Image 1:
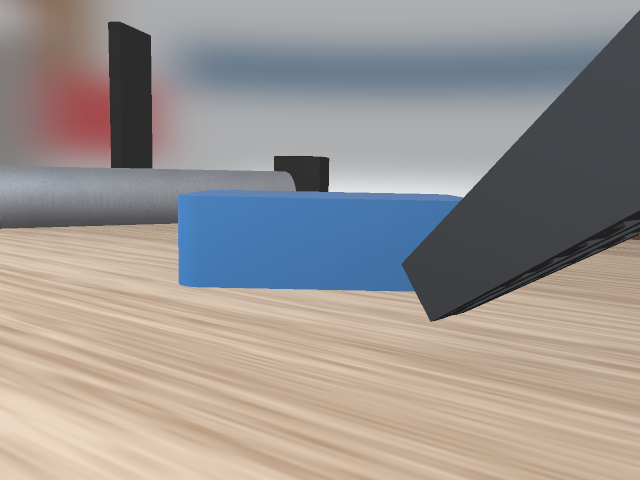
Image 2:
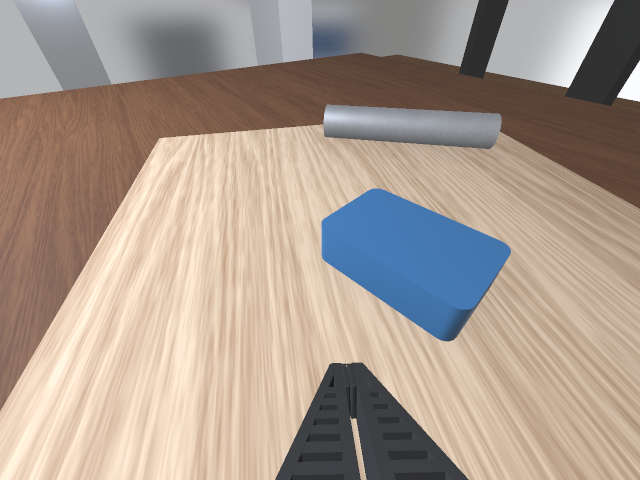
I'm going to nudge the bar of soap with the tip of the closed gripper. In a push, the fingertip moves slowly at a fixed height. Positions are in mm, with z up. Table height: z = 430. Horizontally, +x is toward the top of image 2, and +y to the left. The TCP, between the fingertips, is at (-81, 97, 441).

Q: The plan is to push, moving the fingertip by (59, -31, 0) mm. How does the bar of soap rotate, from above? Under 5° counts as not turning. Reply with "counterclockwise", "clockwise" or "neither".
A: neither

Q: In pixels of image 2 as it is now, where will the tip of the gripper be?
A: (394, 269)

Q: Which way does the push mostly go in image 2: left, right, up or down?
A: up
